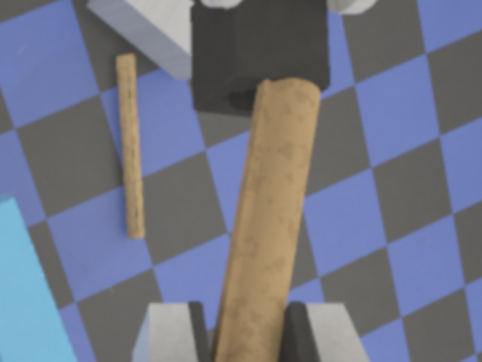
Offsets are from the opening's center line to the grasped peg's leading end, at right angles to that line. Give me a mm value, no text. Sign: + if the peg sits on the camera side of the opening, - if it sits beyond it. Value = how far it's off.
4.2
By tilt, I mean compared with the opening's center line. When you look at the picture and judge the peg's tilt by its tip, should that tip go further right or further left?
The tip should go further left.
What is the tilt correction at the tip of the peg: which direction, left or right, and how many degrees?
Left, 10°
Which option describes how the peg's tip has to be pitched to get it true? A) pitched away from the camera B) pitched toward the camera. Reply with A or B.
B
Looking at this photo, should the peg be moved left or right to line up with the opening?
It should be moved left.
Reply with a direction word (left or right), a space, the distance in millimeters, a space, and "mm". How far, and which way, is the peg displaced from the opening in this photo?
right 4.8 mm
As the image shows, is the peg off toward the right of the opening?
Yes
